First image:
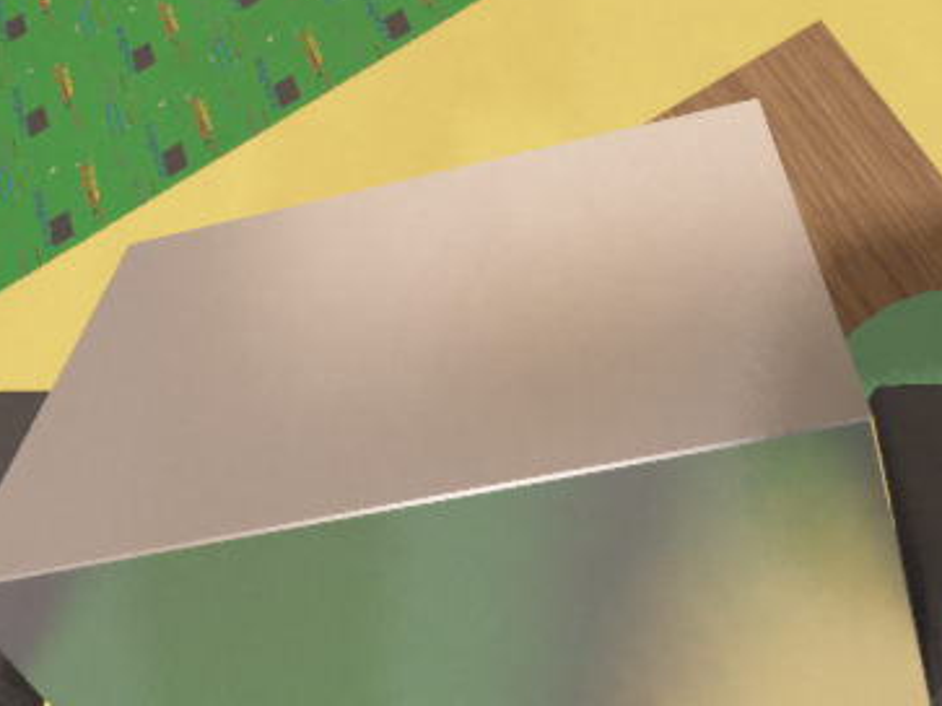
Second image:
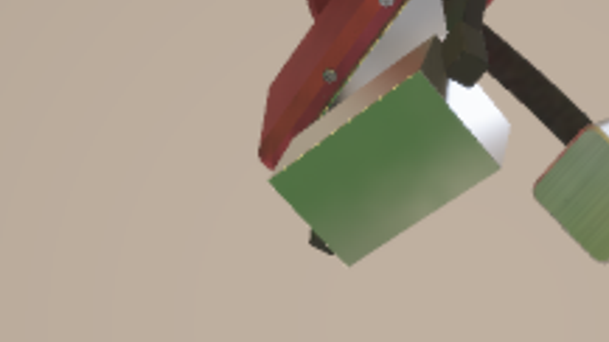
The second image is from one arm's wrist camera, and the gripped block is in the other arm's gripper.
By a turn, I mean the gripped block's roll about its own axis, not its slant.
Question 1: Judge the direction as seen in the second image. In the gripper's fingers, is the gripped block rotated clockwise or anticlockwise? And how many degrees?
Clockwise, 15°
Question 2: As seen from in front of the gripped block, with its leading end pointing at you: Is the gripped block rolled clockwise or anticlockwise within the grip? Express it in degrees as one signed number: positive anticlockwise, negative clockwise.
-15
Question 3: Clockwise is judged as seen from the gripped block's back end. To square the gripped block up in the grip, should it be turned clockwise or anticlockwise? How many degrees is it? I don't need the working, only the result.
Clockwise, 15°
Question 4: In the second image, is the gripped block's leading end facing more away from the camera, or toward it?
Toward
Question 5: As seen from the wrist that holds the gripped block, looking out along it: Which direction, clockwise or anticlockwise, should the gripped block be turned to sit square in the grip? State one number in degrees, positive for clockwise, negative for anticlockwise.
15
